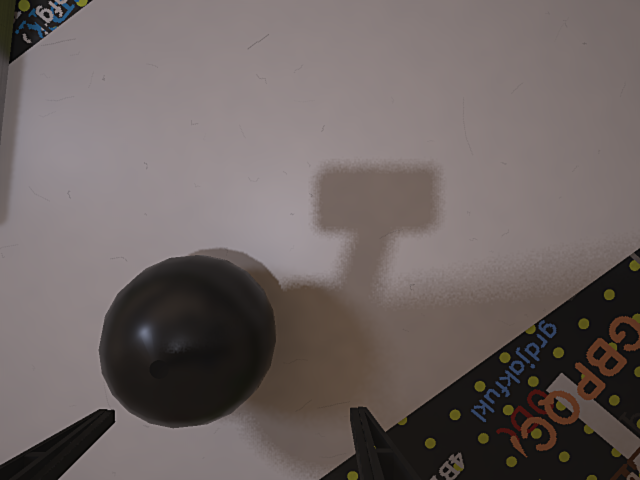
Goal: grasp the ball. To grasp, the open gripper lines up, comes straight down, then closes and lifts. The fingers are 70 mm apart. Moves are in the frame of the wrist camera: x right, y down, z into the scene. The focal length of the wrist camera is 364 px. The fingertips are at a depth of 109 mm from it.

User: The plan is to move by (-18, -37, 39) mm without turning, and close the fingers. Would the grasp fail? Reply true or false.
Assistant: true

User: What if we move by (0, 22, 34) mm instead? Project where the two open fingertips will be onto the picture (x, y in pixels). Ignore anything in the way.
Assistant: (164, 428) and (342, 426)

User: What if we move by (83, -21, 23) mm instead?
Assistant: (380, 325) and (571, 324)
